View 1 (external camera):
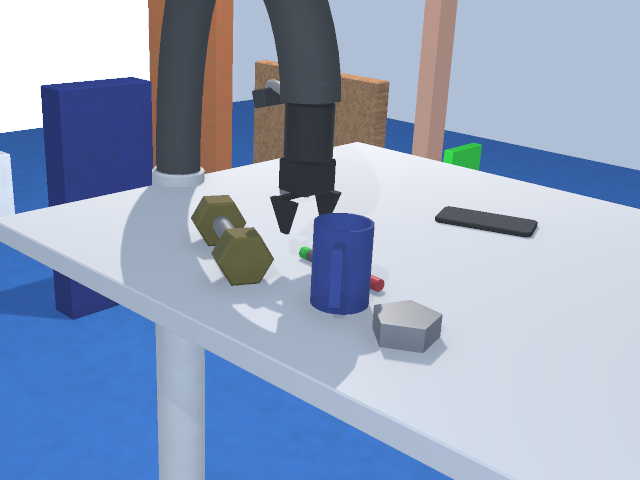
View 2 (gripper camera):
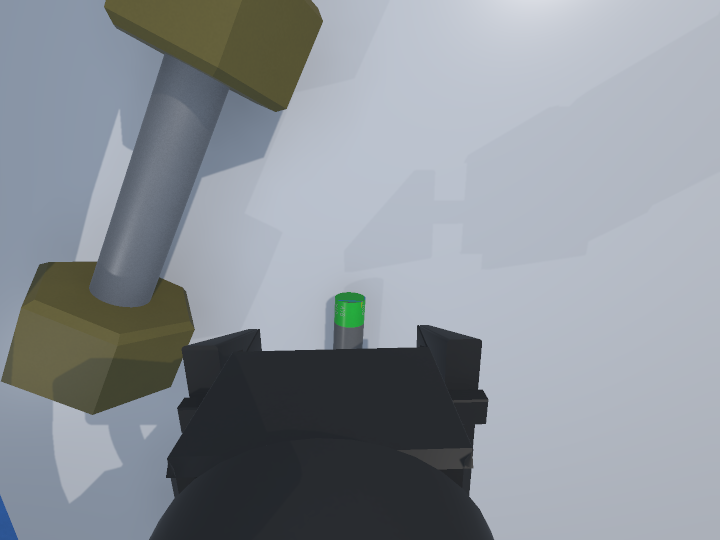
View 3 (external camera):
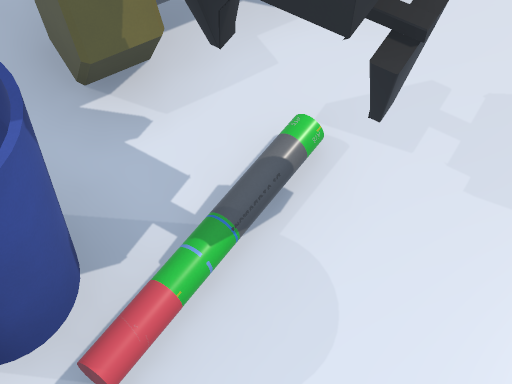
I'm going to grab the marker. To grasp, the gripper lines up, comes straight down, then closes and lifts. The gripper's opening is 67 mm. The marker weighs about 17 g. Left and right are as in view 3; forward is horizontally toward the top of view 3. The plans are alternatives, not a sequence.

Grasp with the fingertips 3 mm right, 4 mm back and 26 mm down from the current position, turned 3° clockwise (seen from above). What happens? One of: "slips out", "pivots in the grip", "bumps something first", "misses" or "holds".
misses

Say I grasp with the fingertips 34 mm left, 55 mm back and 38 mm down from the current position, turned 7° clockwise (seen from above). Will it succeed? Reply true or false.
true

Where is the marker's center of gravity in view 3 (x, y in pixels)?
(212, 239)

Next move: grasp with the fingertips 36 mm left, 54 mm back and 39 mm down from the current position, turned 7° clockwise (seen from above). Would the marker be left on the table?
No.

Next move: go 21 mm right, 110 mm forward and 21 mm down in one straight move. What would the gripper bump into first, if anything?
The dumbbell

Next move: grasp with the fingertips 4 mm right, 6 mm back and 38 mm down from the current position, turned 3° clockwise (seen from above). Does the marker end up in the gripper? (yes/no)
yes

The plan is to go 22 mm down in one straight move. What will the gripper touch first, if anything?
Nothing

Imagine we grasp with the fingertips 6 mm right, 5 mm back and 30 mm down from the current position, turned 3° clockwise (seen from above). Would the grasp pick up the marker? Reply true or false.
false

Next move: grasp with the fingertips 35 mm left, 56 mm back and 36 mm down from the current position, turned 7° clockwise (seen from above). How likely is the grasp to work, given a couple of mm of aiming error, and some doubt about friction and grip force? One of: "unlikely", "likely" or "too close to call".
too close to call

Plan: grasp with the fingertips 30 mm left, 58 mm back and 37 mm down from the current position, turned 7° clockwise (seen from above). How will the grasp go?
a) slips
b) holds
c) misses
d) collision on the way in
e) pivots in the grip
b

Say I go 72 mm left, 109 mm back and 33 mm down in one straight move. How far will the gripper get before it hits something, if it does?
About 76 mm

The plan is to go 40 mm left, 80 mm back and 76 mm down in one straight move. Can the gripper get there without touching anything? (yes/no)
no
